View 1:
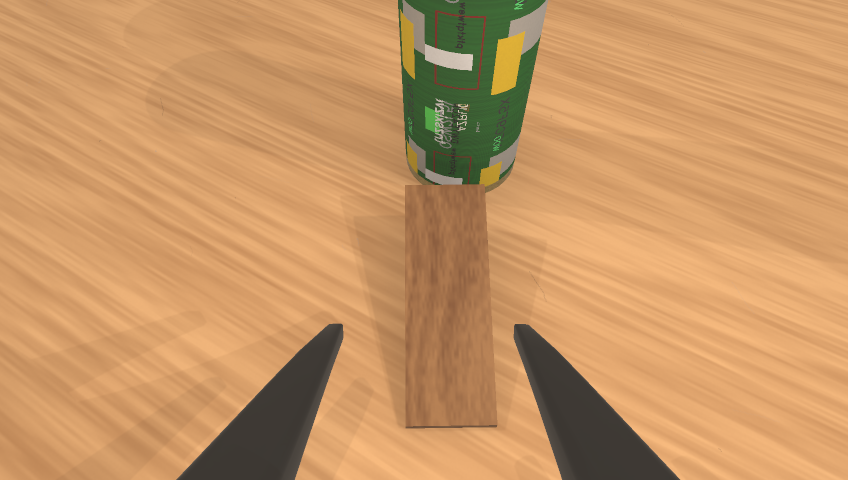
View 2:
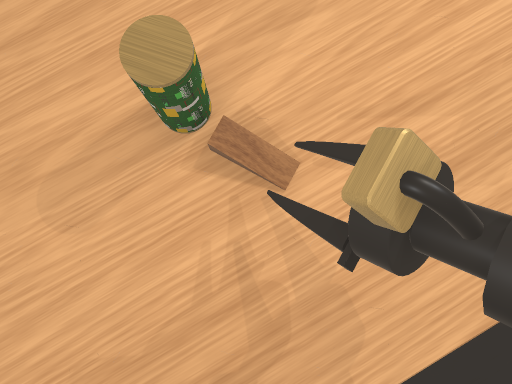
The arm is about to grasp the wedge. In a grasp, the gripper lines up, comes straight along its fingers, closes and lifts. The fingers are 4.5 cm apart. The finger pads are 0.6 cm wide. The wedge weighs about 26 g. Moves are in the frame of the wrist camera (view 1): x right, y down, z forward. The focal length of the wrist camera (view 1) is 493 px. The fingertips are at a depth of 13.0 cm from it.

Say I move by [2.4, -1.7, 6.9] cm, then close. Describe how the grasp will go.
A finger hits the wedge on the way in.

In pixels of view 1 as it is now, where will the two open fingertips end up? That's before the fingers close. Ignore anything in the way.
[430, 258] and [542, 258]

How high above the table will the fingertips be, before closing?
0.9 cm

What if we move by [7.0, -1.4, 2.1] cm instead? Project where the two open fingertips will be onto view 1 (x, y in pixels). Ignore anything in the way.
[583, 273] and [730, 273]

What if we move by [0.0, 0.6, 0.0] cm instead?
[343, 353] and [513, 354]

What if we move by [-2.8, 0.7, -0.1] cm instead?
[234, 360] and [406, 360]

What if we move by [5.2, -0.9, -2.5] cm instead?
[565, 311] and [777, 312]

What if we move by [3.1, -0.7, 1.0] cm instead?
[457, 301] and [616, 301]

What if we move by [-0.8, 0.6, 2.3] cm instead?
[328, 338] and [473, 338]

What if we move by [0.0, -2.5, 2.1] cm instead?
[354, 237] and [501, 237]
